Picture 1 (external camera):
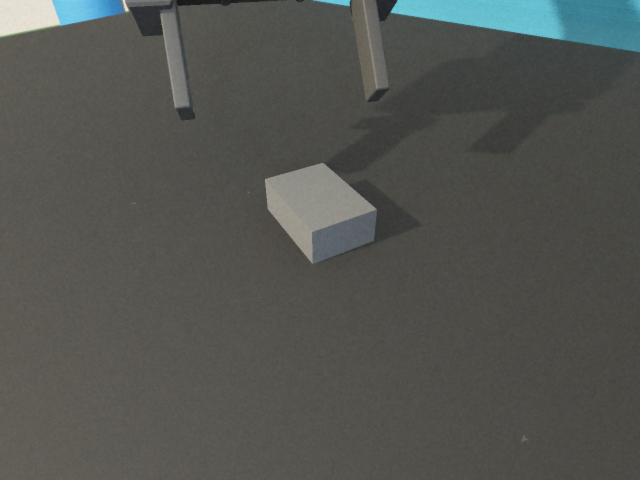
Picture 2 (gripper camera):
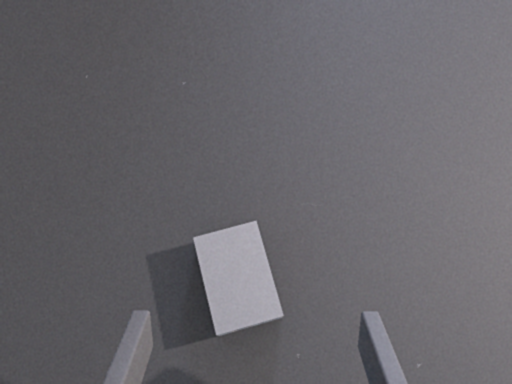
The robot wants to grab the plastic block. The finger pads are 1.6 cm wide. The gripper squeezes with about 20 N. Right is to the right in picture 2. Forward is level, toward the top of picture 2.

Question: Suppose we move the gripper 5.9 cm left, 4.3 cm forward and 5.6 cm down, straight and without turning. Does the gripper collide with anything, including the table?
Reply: Yes
